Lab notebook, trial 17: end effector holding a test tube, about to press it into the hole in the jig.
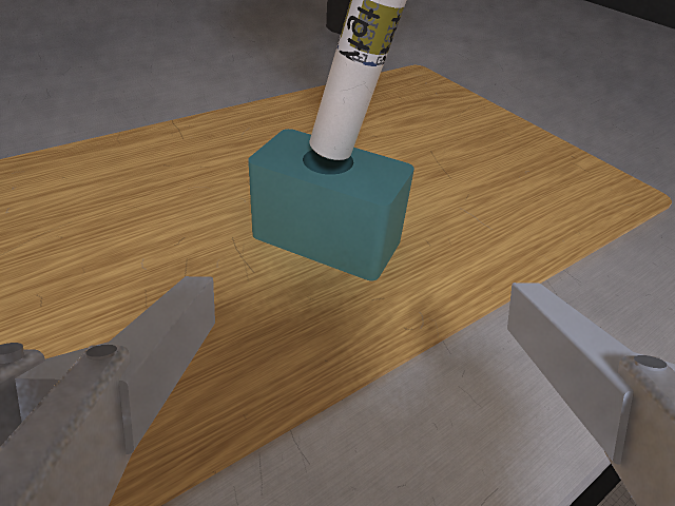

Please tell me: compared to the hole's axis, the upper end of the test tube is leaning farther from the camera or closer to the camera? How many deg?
0°
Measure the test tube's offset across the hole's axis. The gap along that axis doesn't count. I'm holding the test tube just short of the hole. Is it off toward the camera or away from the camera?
It's off away from the camera.
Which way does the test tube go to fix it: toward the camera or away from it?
Toward the camera, 2.7 mm.
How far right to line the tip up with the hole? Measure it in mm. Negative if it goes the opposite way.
-0.5
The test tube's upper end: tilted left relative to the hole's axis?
no
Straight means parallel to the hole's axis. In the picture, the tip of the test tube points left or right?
left
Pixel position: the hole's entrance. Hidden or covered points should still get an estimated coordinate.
(328, 160)
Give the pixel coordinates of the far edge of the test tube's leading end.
(330, 139)
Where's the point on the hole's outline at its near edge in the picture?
(327, 174)
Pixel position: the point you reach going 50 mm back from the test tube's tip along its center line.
(361, 51)
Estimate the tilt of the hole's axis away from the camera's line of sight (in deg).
59°
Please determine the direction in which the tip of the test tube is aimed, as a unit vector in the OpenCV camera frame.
[-0.28, 0.71, 0.64]
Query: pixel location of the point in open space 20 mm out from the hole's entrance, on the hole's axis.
(330, 123)
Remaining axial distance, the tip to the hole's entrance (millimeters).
5.1 mm
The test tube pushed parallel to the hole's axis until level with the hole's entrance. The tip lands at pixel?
(329, 157)
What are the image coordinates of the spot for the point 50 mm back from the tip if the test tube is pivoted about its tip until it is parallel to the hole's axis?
(336, 46)
